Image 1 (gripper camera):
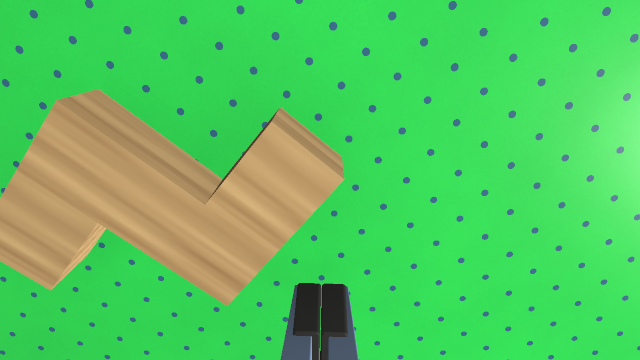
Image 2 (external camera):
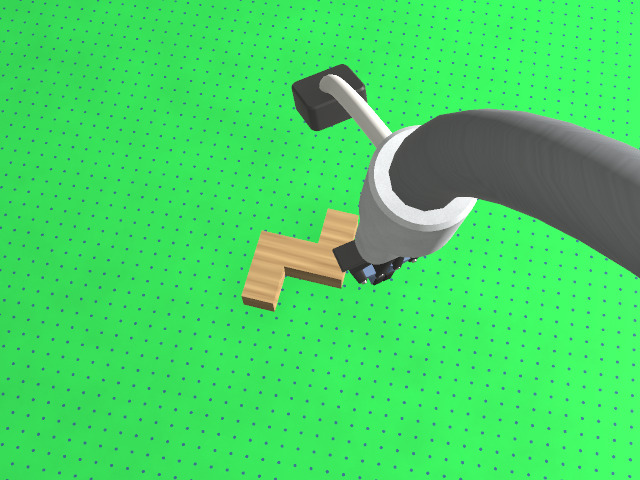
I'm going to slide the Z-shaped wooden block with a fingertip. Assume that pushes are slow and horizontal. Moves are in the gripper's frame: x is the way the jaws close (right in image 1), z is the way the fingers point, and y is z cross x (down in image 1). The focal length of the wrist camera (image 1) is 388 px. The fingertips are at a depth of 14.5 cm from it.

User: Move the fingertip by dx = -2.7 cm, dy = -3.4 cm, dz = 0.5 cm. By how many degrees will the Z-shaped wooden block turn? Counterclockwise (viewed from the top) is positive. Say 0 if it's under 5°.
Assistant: 12
